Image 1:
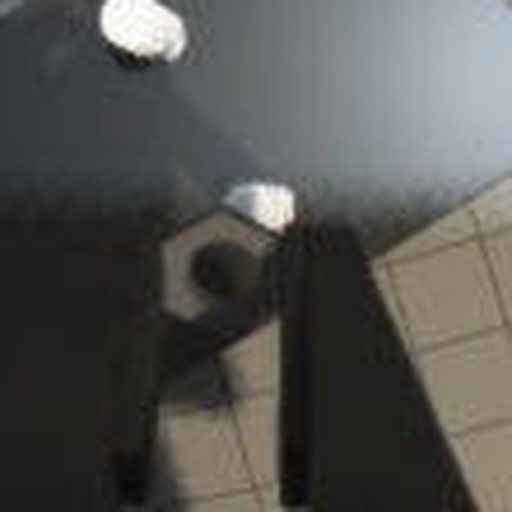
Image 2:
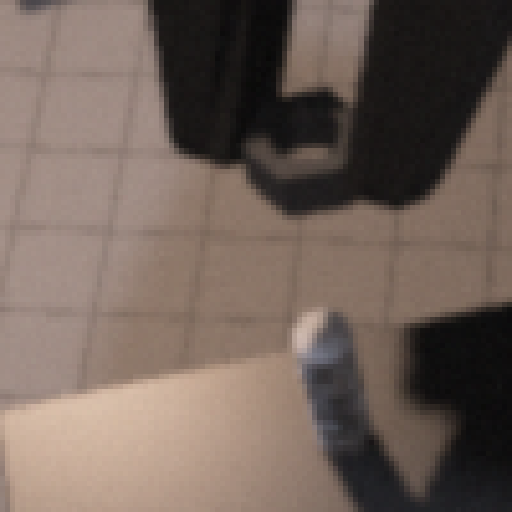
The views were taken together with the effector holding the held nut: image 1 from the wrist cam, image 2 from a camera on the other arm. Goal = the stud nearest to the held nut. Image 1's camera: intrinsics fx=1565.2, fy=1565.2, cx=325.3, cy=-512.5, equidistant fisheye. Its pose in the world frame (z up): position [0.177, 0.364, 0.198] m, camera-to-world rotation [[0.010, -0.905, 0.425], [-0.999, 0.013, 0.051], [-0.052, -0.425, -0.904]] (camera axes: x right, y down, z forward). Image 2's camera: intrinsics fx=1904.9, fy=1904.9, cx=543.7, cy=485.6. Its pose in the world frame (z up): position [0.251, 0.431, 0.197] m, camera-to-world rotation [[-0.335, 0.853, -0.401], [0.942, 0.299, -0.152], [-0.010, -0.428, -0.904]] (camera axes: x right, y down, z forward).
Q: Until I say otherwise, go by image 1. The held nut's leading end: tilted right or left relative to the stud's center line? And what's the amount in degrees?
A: Left, 3 degrees
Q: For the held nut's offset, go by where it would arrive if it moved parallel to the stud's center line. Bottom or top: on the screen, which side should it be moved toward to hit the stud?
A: top
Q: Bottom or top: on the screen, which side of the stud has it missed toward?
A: bottom
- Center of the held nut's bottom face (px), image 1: (226, 264)
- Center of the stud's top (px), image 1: (250, 211)
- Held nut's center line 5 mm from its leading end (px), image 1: (223, 275)
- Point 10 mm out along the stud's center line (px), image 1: (239, 213)
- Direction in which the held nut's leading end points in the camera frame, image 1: [0.00, 0.30, 0.95]
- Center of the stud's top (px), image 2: (322, 335)
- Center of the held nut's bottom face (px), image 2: (311, 174)
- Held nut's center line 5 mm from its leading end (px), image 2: (304, 133)
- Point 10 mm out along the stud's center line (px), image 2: (309, 280)
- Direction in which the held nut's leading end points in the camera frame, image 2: [0.01, 0.55, 0.83]
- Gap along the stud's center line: 2.08 cm
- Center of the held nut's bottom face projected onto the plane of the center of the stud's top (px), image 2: (337, 299)
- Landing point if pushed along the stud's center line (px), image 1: (250, 253)
